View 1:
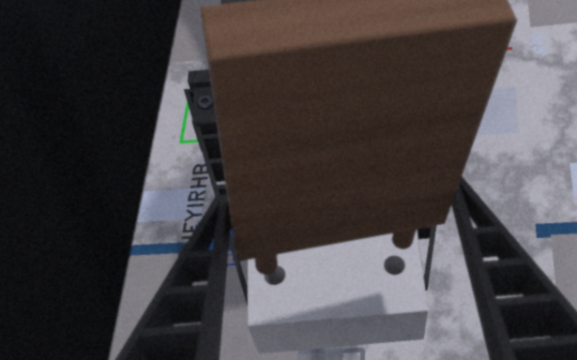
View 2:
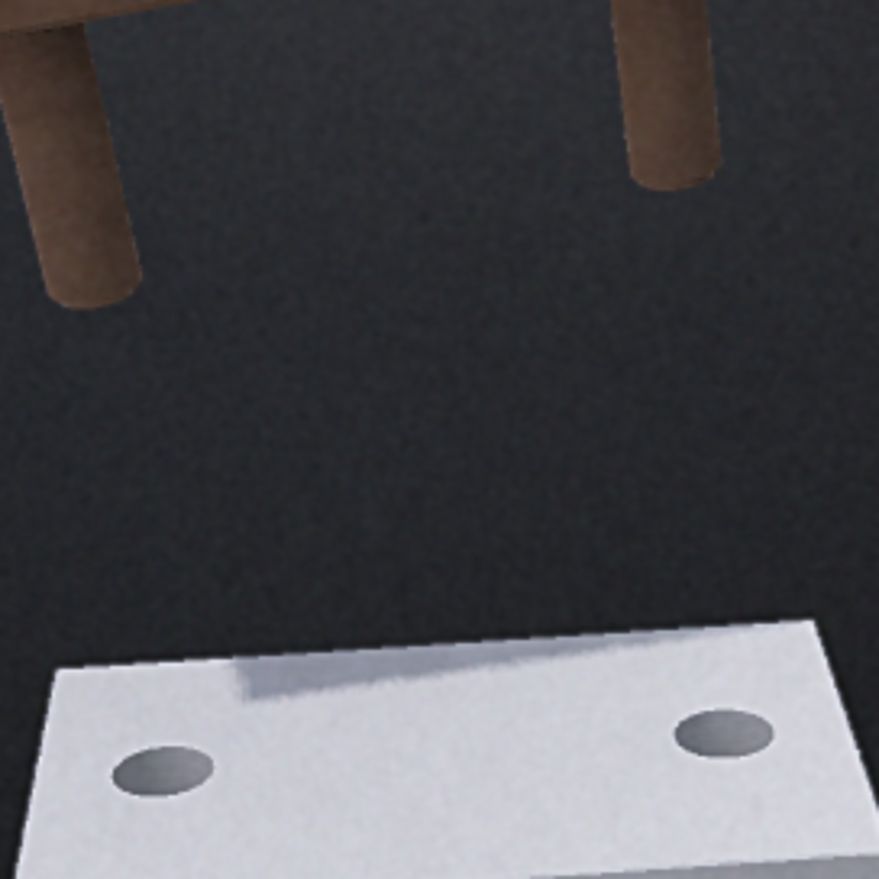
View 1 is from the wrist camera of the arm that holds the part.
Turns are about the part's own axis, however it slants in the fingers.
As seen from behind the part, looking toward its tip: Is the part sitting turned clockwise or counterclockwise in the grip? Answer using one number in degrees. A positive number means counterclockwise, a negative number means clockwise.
9
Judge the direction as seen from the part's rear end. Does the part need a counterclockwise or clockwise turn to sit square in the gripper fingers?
clockwise
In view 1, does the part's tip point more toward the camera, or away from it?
away
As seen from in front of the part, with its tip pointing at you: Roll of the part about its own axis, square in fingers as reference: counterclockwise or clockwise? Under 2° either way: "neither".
clockwise
